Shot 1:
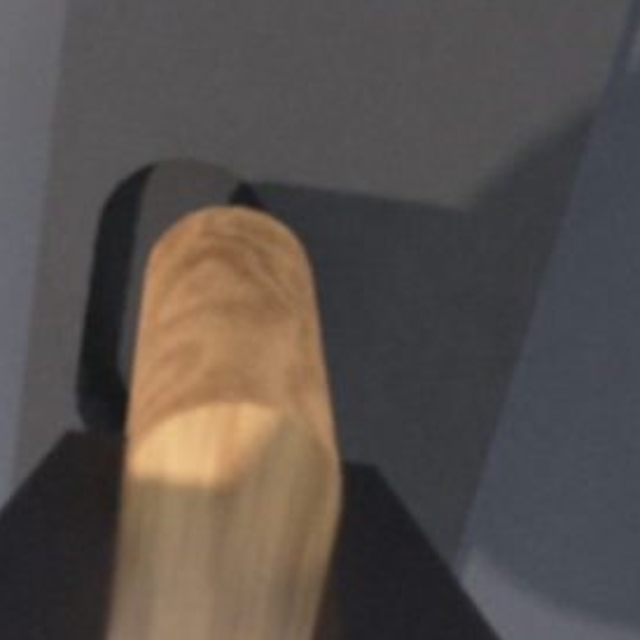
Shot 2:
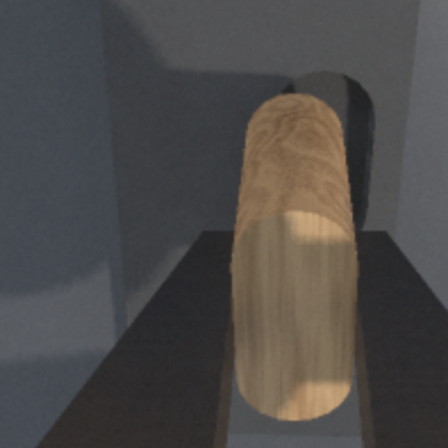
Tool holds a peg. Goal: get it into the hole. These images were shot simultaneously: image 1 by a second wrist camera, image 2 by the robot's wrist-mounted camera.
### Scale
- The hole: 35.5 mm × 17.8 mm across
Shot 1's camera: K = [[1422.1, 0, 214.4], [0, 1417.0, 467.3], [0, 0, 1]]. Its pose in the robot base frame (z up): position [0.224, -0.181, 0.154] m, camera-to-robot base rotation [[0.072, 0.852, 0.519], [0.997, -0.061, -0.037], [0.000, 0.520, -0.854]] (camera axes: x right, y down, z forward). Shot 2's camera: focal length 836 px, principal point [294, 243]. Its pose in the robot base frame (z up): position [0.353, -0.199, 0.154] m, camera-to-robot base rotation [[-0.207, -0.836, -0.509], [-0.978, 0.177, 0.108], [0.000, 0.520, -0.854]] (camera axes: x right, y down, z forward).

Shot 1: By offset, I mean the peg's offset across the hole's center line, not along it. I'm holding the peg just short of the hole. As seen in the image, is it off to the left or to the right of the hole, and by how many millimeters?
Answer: To the right, 5 mm
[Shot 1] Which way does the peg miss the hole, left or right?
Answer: right
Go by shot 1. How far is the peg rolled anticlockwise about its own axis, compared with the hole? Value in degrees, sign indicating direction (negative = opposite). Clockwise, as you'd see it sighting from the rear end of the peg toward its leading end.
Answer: 1.9
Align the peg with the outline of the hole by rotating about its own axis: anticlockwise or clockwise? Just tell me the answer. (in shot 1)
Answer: clockwise
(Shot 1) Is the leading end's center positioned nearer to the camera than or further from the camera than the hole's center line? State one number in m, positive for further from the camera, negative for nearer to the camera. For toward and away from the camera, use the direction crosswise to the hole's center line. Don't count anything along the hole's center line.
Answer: 0.001
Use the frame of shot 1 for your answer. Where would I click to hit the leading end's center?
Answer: [215, 365]
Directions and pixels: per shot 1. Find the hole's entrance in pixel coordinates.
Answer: [170, 321]
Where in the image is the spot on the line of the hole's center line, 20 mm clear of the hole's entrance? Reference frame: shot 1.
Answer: [164, 415]
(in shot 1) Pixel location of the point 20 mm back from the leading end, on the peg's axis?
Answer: [215, 470]
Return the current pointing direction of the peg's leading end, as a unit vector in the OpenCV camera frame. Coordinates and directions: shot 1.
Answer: [0.00, -0.52, 0.85]
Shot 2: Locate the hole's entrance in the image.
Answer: [321, 167]
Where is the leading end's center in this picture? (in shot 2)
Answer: [294, 187]
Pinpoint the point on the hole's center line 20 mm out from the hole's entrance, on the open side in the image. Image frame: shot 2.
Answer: [324, 224]
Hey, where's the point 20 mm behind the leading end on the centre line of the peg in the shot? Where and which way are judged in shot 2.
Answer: [294, 250]
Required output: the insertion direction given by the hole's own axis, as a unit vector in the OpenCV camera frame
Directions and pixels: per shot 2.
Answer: [0.00, -0.52, 0.85]
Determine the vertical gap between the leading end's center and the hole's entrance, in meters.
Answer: 0.008
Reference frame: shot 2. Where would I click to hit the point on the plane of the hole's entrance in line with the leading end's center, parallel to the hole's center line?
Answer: [294, 166]
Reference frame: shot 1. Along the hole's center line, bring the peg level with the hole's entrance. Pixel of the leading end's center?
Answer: [215, 329]
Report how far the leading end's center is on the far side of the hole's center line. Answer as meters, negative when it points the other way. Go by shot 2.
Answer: 0.000
